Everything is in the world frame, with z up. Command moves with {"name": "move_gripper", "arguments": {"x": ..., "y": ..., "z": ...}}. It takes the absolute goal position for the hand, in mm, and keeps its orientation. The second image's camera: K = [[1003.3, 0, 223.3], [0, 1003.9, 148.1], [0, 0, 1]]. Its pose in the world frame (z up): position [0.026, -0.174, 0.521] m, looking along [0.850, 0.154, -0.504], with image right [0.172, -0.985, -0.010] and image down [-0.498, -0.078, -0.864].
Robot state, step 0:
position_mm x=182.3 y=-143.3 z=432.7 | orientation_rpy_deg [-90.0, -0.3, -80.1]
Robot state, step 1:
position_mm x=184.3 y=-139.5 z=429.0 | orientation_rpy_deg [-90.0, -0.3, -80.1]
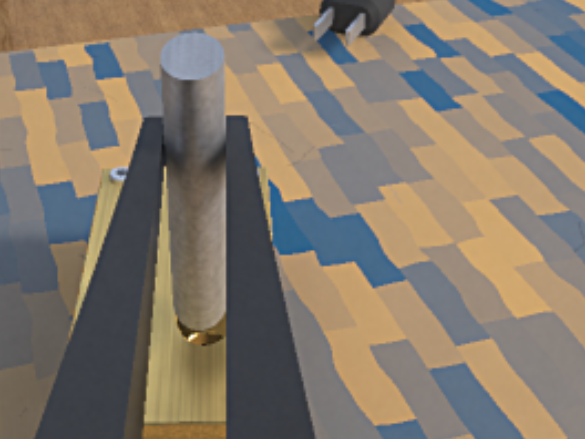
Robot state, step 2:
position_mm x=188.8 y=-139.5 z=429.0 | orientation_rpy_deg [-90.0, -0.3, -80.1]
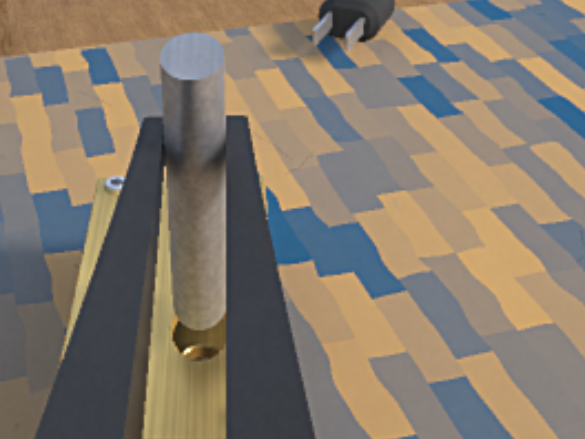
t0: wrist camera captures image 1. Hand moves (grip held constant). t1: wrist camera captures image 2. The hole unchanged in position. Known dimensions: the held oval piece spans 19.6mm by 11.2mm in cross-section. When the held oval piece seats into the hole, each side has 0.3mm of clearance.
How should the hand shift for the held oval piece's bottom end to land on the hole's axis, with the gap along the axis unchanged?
{"name": "move_gripper", "arguments": {"x": 188.9, "y": -139.3, "z": 429.0}}
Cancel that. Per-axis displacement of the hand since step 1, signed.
x=4.5 y=0.0 z=0.0
